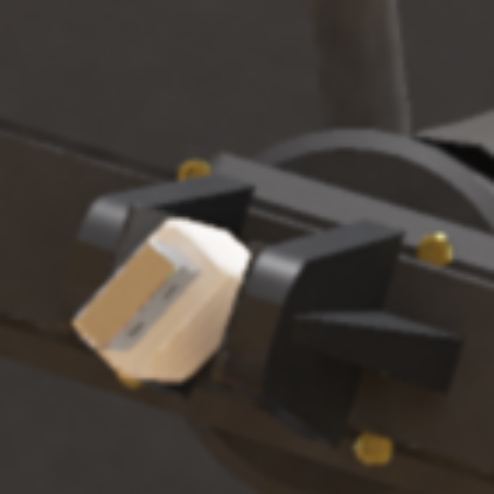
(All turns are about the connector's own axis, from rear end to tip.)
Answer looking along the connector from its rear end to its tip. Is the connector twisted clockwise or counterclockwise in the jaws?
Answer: Counterclockwise

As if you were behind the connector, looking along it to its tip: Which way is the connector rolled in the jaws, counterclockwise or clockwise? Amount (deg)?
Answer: Counterclockwise, 25.7 degrees

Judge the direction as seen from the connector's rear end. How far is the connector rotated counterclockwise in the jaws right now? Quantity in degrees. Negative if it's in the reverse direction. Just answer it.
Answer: 25.7

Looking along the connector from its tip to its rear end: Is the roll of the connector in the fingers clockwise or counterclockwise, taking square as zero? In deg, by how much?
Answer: Clockwise, 25.7 degrees

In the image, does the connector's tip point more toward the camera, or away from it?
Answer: Toward
